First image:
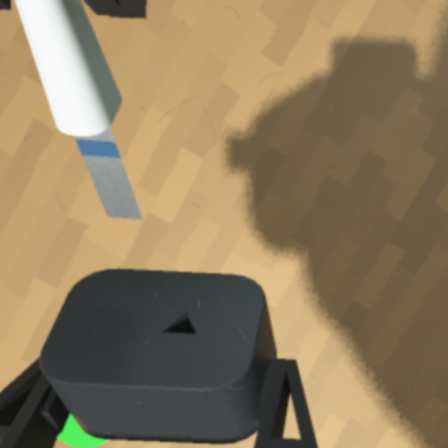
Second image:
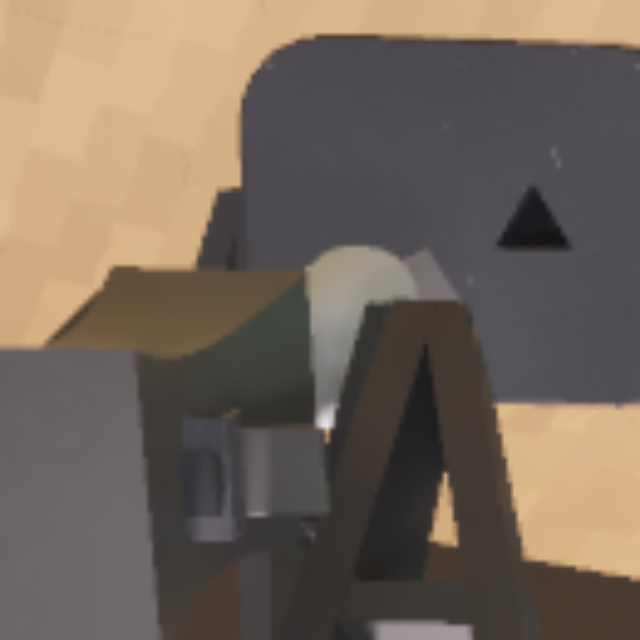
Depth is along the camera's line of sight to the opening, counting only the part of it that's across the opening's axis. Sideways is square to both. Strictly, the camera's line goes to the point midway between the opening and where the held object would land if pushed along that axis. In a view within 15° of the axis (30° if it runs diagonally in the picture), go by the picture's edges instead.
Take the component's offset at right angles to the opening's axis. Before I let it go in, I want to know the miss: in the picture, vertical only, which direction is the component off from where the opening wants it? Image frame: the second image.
Down
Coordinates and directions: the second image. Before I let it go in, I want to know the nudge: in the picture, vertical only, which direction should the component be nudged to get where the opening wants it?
Up
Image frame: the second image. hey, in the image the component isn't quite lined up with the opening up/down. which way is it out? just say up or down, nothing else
down
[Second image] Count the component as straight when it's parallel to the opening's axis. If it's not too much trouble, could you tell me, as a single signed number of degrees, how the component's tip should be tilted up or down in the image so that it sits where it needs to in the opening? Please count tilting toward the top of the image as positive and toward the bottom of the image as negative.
-3°
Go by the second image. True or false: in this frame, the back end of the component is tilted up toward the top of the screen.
False
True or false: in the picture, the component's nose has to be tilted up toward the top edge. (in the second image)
False
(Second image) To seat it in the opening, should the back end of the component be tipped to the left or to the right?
left
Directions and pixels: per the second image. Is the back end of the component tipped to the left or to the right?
right
